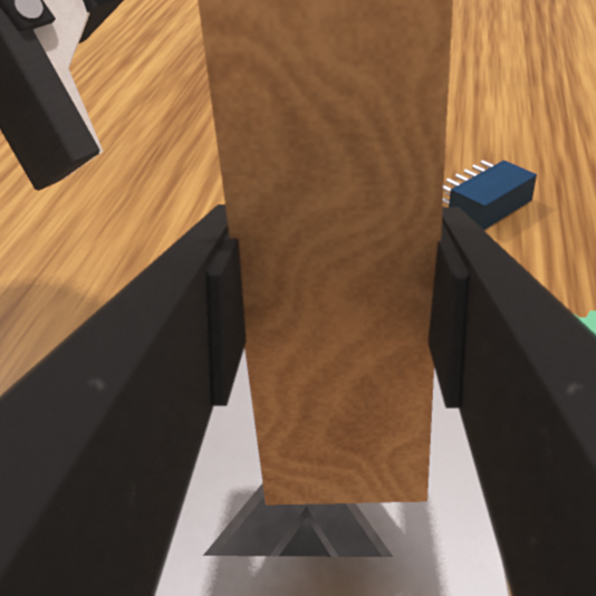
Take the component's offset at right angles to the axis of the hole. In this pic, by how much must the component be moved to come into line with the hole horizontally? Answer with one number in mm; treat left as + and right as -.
+7.5 mm
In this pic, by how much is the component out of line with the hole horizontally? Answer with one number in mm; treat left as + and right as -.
-7.5 mm
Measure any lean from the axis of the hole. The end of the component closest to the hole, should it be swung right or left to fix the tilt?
It should be swung left.
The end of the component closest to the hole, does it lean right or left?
It leans right.
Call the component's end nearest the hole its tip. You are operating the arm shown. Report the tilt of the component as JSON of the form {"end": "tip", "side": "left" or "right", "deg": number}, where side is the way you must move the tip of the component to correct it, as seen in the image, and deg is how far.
{"end": "tip", "side": "left", "deg": 2.4}
